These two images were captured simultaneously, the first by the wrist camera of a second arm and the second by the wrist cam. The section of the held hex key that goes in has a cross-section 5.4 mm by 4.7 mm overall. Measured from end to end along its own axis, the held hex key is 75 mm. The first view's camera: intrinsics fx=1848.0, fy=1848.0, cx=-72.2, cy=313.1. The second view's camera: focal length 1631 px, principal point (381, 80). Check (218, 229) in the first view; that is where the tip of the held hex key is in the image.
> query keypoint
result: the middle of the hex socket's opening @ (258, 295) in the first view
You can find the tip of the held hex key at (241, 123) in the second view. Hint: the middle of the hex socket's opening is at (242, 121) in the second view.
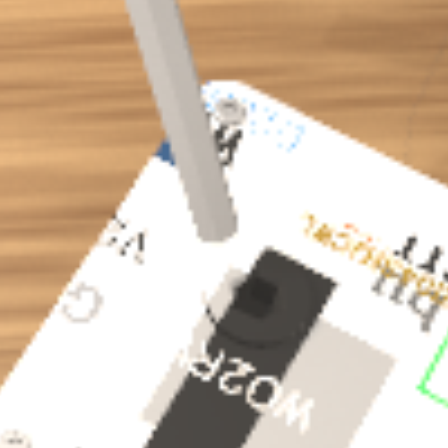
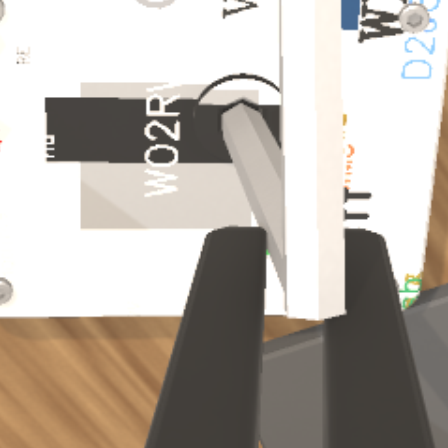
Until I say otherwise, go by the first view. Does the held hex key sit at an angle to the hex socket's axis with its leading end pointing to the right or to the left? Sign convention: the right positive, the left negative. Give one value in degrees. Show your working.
Leading end at (218, 229)
30 mm back along its center line: (167, 55)
If it were straight, that would be at (256, 94)
The difference has a component of 98.5 px to the left
At about 9.63 px/mm, that's 98.5 / 9.63 = 10.2 mm
Its rear end leans asin(10.2 / 30) = 20° that way, so its leading end points to the right
Answer: +20
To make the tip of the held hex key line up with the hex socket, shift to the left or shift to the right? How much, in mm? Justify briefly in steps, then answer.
Leading end at (218, 229), hex socket at (258, 295)
Gap along the axis ≈ 12.5 mm
Pushed straight in, it lands at (204, 275)
Its miss has a component of 57.4 px to the left
Scale that way ≈ 8.18 px/mm
Offset = 57.4 / 8.18 = 7.0 mm
Answer: 7.0 mm right
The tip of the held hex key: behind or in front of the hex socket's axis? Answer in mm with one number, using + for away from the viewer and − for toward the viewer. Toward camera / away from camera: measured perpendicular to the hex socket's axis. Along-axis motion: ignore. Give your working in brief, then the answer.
The first view: leading end at (218, 229), hex socket at (258, 295)
The second view: leading end at (241, 123), hex socket at (242, 121)
Let g be the gap along the axis, d the offset away from the first view's camera, and s the offset to the right in the first view
s ≈ -7.0 mm
In the first view it looks 5.9 mm out along the axis: 0.46 g + 0.89 d + 0.03 s = 5.9
In the second view it looks 0.3 mm out along the axis: 0.51 g - 0.07 d + 0.86 s = 0.3
Solving: g = 12.5 mm, d = 0.4 mm
Answer: +0.4
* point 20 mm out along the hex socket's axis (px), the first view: (285, 219)
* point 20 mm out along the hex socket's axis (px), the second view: (250, 203)
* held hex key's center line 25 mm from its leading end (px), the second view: (259, 163)
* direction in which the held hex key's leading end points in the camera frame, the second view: [-0.17, -0.15, 0.98]
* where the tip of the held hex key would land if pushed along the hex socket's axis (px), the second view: (236, 75)
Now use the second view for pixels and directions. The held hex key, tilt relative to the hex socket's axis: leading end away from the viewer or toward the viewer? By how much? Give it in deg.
20 degrees away
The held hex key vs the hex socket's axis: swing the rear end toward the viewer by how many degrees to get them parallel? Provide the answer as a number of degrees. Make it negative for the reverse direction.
-20
